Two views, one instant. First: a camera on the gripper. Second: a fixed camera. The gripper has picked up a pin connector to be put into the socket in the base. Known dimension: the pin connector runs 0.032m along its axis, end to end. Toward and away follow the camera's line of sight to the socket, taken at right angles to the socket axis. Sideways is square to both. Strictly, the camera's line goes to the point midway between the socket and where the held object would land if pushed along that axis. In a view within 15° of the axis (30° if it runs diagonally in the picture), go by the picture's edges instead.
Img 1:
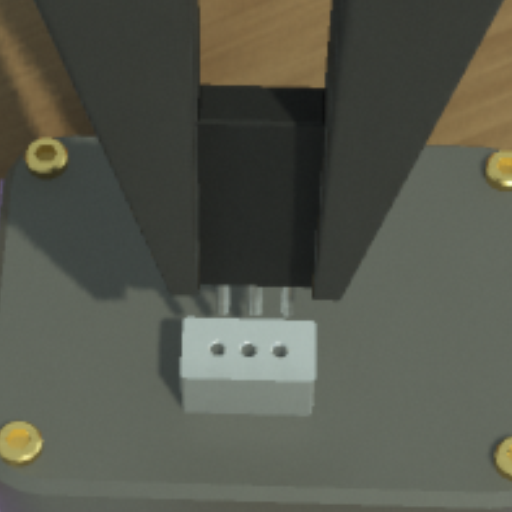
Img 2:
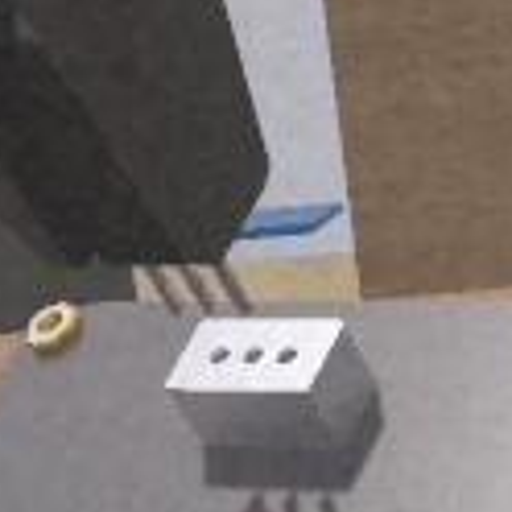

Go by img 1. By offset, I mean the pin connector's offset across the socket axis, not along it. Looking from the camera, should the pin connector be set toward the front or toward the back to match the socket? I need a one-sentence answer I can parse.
It should be set toward the front.
